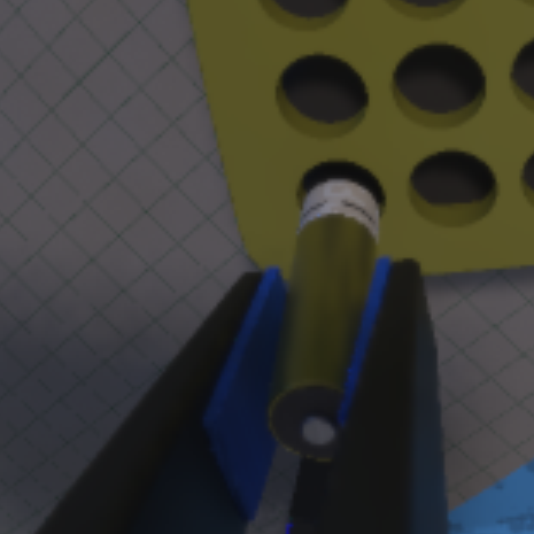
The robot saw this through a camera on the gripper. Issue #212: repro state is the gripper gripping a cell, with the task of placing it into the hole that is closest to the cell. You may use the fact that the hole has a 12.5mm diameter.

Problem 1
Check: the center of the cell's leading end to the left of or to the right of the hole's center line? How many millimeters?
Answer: 0 mm

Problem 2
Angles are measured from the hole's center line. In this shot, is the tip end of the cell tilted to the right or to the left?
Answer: It's tilted to the left.

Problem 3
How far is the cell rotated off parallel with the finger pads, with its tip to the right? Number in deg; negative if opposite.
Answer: -6

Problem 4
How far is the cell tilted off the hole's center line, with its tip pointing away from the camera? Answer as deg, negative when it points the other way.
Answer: 4
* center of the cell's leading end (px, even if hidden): (340, 213)
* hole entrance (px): (341, 199)
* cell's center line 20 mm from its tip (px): (331, 292)
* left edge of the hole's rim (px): (297, 188)
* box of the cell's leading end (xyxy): [304, 180, 377, 245]
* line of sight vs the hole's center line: 32 degrees
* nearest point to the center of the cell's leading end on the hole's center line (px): (338, 210)
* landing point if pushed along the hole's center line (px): (343, 201)
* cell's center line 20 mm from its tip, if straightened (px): (322, 301)
